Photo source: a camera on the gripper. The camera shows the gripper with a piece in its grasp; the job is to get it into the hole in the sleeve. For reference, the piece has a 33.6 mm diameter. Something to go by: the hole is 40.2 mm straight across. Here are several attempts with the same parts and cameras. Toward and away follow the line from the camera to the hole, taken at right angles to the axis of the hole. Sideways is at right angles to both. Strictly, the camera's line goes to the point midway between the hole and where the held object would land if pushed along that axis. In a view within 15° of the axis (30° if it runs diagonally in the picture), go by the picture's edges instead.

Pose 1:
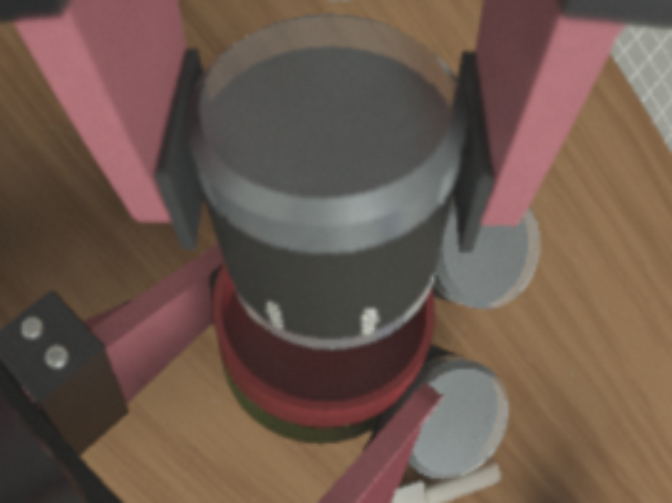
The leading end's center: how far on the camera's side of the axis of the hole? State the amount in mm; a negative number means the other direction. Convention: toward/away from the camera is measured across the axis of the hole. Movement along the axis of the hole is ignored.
2.9
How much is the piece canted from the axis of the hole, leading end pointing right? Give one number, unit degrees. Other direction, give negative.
5
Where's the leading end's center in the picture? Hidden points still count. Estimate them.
(332, 257)

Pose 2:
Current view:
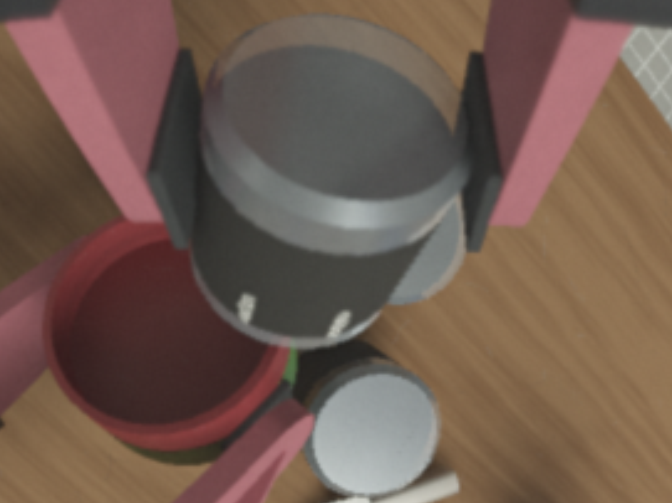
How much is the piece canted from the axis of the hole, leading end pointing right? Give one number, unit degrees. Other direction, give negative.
-13
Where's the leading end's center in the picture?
(292, 255)

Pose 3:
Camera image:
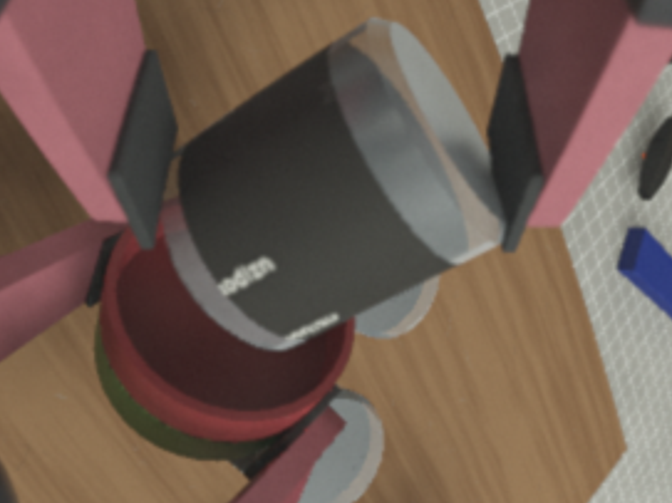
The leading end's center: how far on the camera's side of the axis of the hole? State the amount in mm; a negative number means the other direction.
1.3
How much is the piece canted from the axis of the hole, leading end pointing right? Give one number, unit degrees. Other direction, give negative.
-27
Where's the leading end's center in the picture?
(232, 248)

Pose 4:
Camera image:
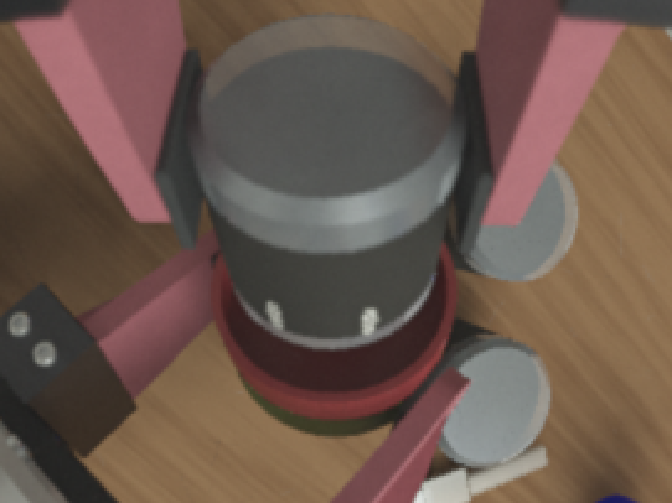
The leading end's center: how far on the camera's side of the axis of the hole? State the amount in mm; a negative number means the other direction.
0.0
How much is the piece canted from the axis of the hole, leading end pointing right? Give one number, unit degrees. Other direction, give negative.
0
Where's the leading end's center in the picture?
(332, 257)

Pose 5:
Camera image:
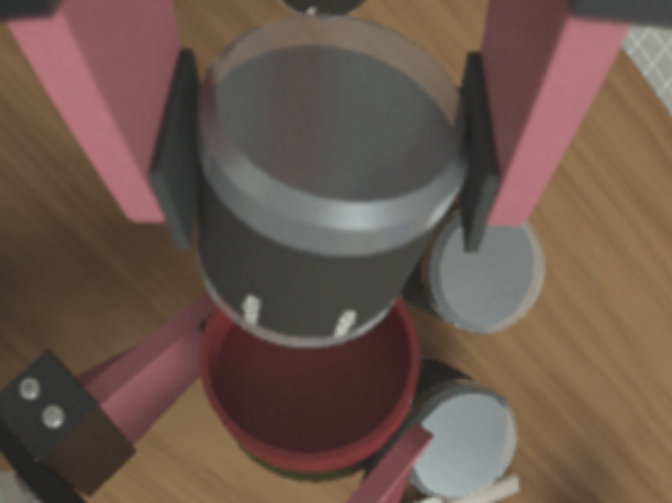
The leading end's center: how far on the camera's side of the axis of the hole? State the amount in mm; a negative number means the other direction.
-6.3
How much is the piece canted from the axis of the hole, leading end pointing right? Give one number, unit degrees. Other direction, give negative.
-11
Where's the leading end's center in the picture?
(300, 255)

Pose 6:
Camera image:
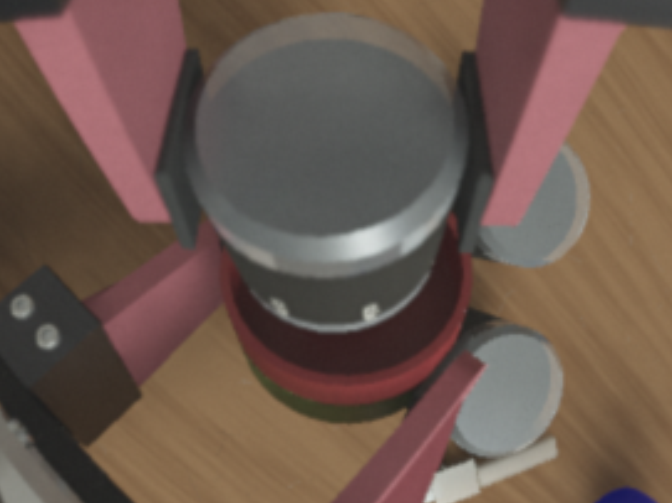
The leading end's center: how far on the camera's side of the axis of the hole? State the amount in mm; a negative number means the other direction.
-2.6
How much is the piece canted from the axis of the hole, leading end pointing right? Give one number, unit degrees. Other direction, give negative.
1
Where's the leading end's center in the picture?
(335, 234)

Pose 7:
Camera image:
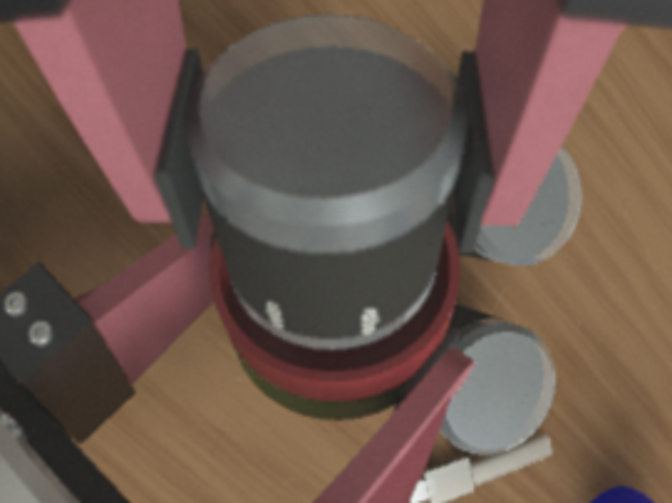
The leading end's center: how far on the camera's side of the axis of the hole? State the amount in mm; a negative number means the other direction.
2.4
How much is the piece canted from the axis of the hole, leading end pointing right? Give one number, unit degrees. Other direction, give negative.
0
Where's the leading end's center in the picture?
(332, 257)

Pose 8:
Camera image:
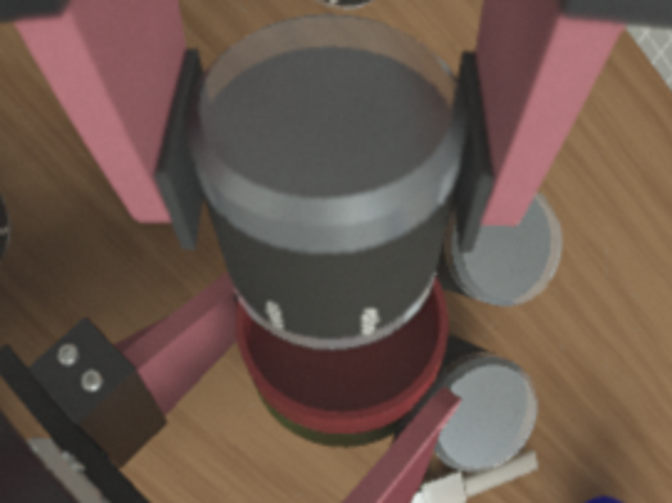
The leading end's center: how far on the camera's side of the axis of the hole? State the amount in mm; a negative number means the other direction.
2.4
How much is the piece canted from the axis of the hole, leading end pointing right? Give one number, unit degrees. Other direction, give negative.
-1
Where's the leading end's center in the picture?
(332, 257)
